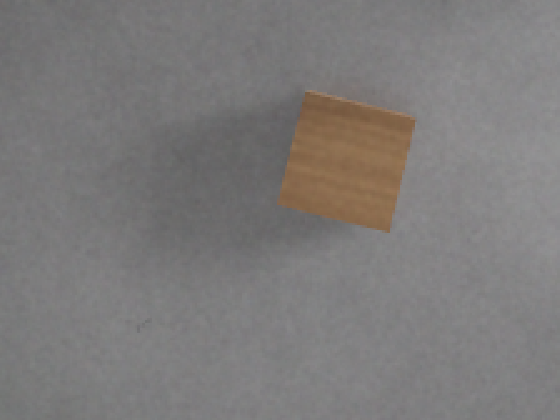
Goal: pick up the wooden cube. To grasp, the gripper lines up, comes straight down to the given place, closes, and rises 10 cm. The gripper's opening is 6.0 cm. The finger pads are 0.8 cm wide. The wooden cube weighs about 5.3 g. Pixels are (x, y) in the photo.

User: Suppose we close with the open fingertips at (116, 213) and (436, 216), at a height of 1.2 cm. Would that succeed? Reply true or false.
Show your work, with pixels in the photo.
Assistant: Way in: clear.
The fingers overlap it by 0.8 cm from their tips.
They only catch its edge, so the first finger pushes it aside.
Answer: false
